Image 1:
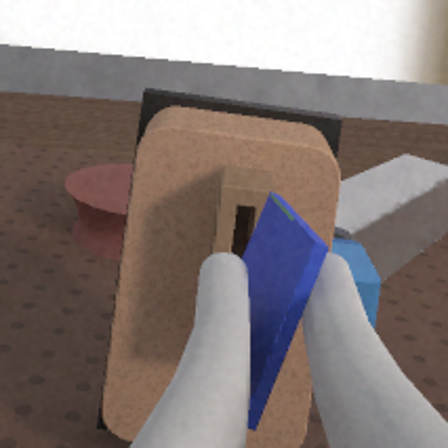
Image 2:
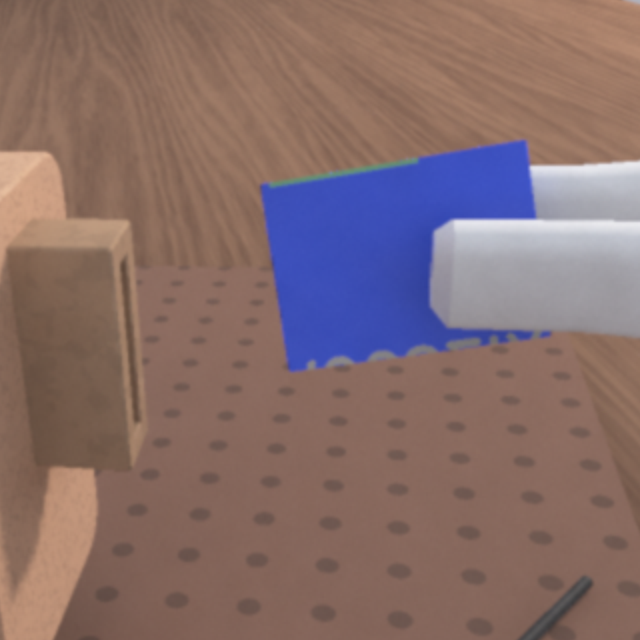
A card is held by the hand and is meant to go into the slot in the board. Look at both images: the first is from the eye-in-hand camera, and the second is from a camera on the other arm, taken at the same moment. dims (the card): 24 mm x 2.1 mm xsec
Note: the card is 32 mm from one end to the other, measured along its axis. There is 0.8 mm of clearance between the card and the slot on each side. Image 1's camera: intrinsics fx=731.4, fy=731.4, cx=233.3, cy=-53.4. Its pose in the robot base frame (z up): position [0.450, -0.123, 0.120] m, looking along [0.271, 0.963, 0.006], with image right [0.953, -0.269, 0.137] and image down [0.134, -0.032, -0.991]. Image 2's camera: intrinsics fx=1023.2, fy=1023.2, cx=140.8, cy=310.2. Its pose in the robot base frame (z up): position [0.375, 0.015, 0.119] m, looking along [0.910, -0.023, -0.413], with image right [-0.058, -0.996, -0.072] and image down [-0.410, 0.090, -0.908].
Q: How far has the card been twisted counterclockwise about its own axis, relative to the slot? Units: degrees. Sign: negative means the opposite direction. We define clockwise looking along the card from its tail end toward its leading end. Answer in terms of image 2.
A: -17
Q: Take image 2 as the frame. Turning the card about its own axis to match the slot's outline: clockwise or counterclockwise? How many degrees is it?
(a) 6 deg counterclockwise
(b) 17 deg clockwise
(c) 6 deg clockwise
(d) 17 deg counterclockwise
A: d
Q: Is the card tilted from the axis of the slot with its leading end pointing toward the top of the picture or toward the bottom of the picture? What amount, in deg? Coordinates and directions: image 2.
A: down, 10 deg
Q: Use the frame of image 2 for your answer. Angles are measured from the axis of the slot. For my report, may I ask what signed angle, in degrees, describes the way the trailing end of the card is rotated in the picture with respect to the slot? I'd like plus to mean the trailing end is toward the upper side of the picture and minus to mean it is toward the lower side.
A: +10°
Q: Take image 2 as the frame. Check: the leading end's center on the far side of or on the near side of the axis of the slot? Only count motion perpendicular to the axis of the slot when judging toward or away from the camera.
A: near side
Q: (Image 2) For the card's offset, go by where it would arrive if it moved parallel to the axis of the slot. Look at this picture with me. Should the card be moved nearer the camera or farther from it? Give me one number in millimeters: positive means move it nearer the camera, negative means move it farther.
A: -4.3 mm
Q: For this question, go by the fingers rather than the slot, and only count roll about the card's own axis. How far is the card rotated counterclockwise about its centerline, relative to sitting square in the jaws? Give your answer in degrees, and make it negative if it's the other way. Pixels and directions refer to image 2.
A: -24
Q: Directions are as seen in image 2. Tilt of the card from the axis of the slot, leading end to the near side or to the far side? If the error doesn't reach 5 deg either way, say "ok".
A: ok
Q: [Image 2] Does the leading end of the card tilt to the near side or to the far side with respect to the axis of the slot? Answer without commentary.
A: near side
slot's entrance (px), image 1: (237, 271)
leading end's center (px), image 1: (247, 260)
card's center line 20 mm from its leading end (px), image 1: (269, 301)
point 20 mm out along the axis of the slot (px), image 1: (238, 322)
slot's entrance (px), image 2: (131, 347)
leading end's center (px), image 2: (274, 278)
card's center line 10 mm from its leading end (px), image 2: (354, 266)
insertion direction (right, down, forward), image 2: [-0.97, -0.02, 0.22]
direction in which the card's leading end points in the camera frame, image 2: [-0.97, 0.15, 0.17]
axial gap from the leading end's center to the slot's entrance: 19.5 mm
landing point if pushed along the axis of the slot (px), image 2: (125, 275)
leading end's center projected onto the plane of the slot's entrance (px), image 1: (245, 218)
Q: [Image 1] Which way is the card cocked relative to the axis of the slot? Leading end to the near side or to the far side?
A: far side
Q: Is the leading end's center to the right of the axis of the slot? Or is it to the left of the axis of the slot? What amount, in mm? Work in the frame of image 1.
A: right, 1.9 mm
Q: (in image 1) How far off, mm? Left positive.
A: -1.9 mm
